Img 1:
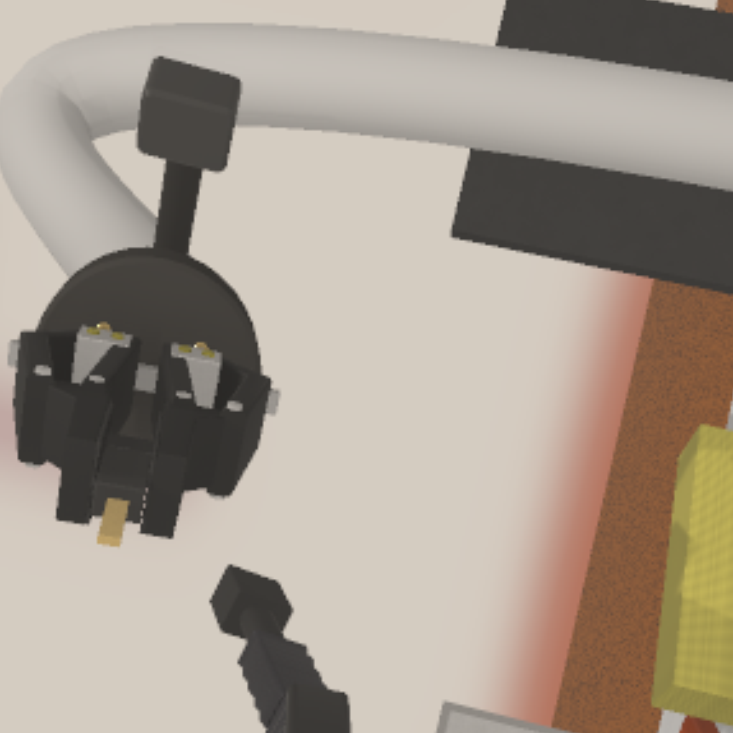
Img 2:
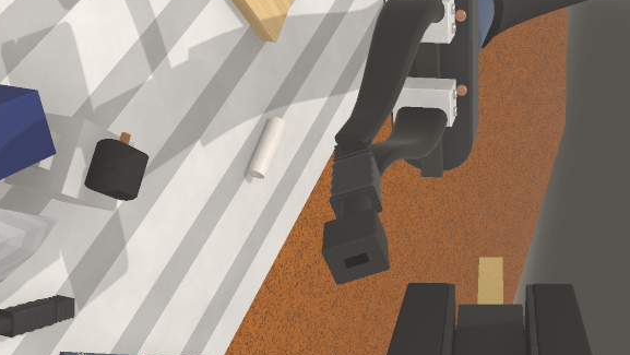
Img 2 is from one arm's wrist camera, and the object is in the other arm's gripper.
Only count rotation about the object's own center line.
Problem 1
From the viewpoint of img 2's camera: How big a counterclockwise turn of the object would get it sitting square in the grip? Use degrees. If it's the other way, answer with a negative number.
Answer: -15
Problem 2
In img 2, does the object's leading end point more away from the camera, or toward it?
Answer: toward
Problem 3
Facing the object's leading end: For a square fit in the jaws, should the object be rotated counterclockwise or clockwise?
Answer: clockwise
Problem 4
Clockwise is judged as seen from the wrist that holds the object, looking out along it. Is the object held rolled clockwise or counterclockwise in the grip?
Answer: clockwise
